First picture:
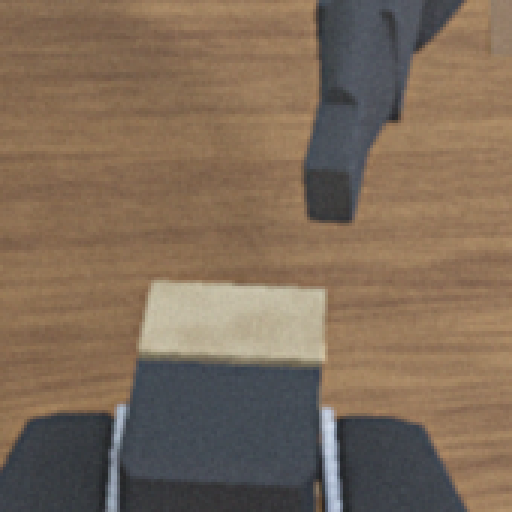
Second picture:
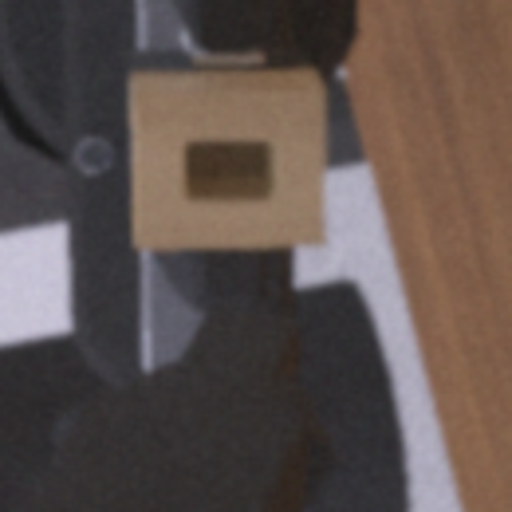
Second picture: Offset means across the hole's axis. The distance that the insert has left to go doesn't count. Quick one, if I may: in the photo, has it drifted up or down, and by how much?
Down, 6.8 mm
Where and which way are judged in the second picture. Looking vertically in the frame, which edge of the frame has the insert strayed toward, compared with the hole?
The bottom edge
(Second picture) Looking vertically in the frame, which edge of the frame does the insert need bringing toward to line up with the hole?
The top edge
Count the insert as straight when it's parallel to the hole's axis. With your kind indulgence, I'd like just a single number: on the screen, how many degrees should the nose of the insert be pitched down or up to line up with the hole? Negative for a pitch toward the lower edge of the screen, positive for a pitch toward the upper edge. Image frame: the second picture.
-8°
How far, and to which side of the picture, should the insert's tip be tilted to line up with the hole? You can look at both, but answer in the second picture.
15° to the left
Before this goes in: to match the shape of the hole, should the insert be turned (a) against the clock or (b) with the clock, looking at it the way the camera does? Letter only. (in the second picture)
a
